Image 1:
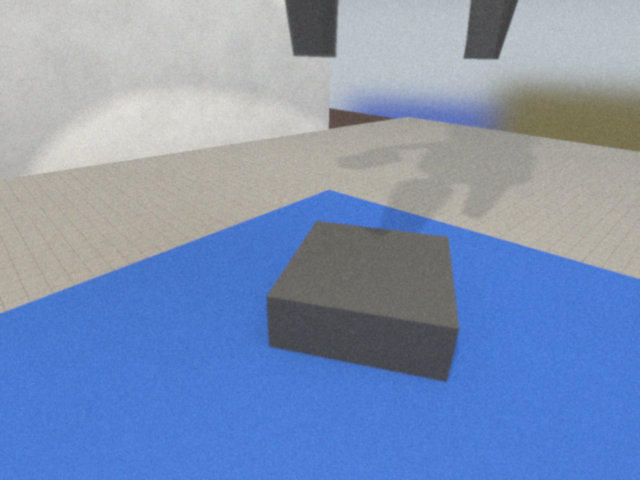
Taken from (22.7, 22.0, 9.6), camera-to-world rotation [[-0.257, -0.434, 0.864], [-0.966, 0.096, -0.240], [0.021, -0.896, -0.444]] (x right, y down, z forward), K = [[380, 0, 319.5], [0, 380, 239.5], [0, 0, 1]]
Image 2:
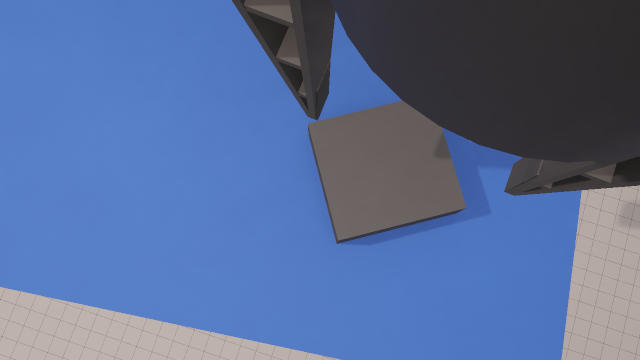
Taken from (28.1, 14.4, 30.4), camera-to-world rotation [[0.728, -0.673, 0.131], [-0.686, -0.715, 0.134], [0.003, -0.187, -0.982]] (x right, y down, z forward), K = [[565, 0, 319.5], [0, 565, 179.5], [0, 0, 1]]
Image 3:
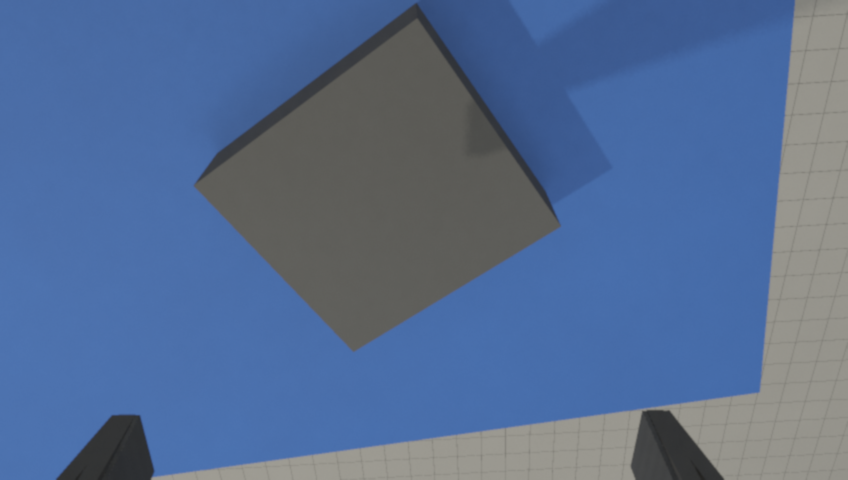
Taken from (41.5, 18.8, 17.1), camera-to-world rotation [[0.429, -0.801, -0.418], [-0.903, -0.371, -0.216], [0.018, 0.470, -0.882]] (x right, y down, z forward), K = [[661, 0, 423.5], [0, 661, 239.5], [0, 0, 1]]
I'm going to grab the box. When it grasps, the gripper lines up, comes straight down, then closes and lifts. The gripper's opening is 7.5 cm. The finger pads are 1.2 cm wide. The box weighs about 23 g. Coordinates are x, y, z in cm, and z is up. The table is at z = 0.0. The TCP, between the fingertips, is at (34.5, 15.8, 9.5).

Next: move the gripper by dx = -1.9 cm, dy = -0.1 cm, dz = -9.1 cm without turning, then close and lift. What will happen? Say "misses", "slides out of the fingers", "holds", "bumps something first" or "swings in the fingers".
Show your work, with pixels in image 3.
Open fingertips: (245, 252) and (506, 251)
Their height above the table: 0.4 cm
Way in: clear.
The fingers overlap it by 1.8 cm from their tips.
They meet a corner or a slope.
That's too steep for friction to hold.
Answer: slides out of the fingers

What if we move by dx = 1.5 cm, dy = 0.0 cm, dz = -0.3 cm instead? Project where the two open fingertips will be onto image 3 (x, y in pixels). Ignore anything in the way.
(180, 360) and (684, 357)

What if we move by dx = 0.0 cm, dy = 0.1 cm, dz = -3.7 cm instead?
(204, 306) and (575, 304)

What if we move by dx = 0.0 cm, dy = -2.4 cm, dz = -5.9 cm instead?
(333, 291) and (645, 290)

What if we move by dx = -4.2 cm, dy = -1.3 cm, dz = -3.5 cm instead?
(210, 471) and (535, 468)

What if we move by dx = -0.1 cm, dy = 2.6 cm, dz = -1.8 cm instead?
(31, 323) and (474, 321)

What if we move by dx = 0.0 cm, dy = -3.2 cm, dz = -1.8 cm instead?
(351, 426) and (749, 422)
